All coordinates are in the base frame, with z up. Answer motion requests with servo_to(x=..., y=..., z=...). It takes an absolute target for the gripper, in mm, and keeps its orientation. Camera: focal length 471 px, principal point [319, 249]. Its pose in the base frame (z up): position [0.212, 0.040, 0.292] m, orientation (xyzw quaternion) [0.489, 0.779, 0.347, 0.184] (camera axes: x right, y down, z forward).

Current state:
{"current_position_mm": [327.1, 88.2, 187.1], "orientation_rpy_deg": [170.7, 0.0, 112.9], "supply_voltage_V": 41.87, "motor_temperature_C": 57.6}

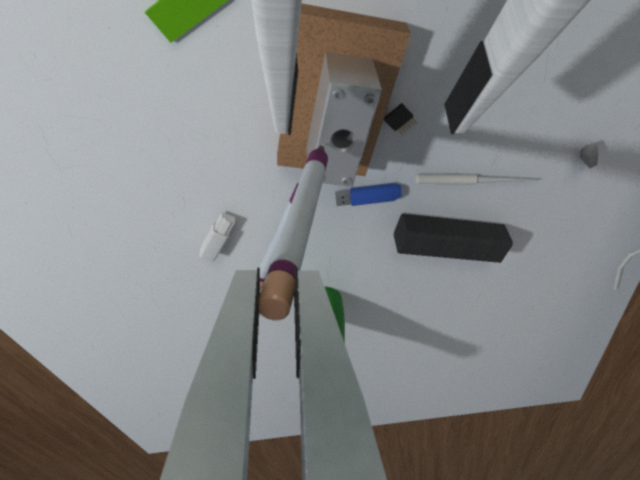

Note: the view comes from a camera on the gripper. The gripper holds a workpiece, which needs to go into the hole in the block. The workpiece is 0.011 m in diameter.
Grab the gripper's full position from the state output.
[327.1, 88.2, 187.1]
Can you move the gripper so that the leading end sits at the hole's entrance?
servo_to(x=320.4, y=98.5, z=185.1)
